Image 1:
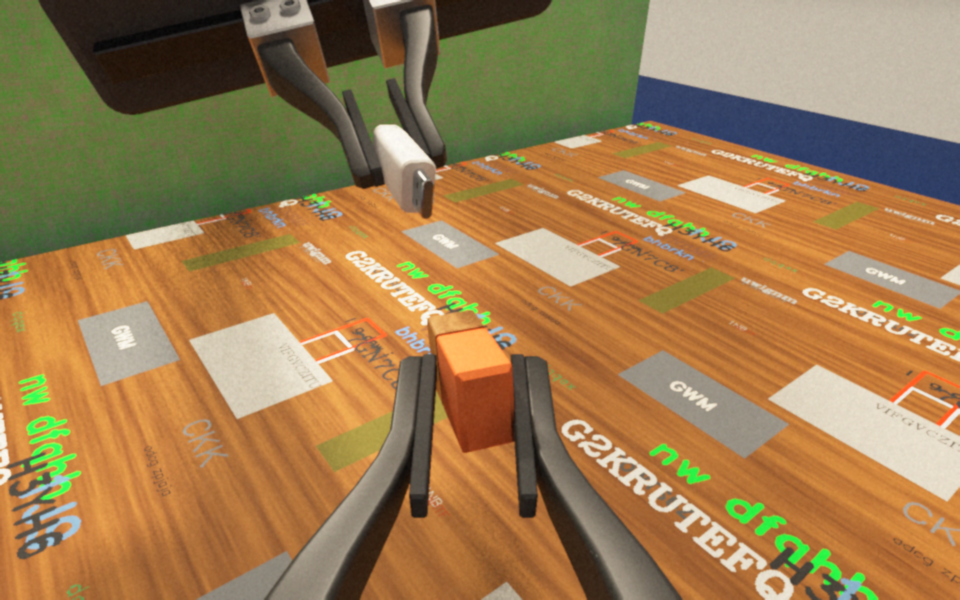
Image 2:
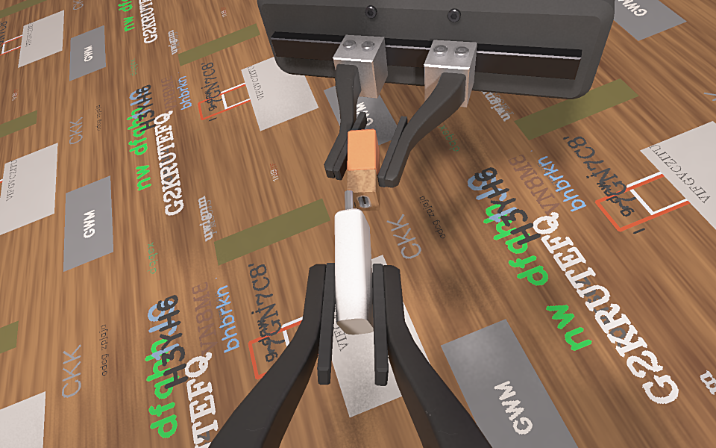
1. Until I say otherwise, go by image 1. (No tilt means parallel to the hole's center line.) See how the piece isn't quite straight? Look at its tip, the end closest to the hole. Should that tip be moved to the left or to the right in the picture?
Left
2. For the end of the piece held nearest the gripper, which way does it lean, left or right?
left
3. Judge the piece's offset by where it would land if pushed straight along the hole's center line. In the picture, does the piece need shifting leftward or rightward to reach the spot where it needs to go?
It needs shifting rightward.
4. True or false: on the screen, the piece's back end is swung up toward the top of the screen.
True
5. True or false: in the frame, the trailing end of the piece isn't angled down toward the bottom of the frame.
True
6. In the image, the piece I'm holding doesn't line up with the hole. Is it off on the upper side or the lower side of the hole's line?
upper
